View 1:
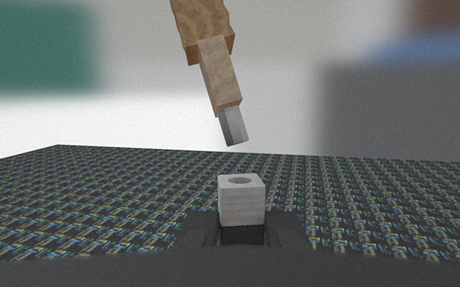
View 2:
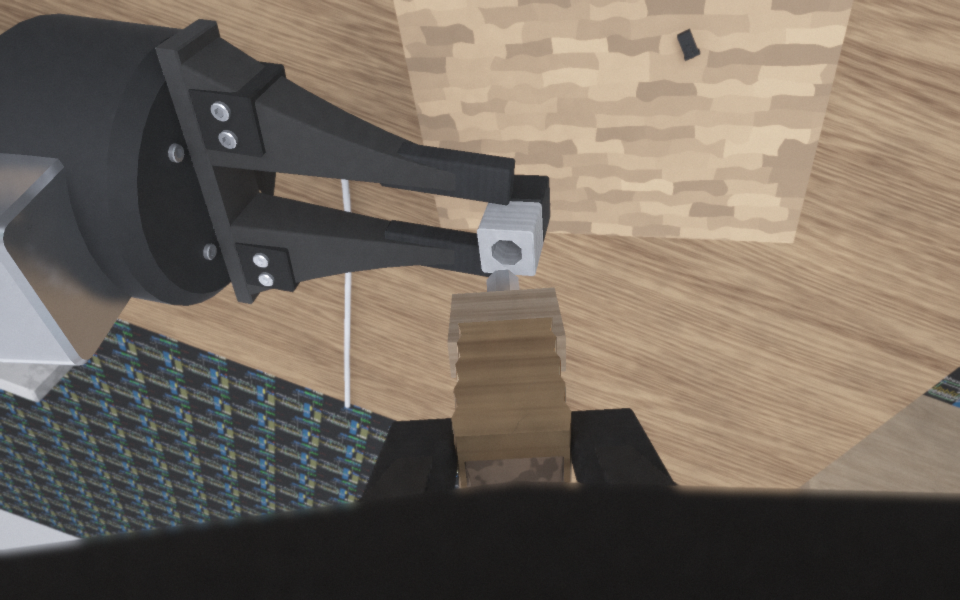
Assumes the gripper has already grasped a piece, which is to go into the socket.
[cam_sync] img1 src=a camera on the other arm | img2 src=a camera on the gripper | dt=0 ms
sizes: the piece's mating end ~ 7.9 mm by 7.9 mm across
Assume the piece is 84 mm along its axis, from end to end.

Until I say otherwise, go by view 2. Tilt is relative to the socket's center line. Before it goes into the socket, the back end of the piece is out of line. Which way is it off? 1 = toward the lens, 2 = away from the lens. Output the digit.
1
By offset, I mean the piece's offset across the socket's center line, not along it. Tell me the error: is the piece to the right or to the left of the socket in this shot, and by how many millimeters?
To the right, 1.5 millimeters
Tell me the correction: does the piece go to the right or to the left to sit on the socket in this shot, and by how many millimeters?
To the left, 1.5 millimeters
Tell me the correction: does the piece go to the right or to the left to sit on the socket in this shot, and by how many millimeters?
To the left, 1.5 millimeters
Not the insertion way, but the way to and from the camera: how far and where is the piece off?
1.0 mm too close to the camera
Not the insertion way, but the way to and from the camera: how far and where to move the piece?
1.0 mm farther from the camera
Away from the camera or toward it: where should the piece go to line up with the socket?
Away from it
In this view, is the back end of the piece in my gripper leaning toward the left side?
No
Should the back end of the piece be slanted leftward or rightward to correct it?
It should be slanted leftward.
